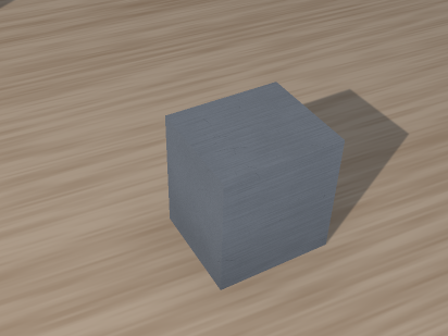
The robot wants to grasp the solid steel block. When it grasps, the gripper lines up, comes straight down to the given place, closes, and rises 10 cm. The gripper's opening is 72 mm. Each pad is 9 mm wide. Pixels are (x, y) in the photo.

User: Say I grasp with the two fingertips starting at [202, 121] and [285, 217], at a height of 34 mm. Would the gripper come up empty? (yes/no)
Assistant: no
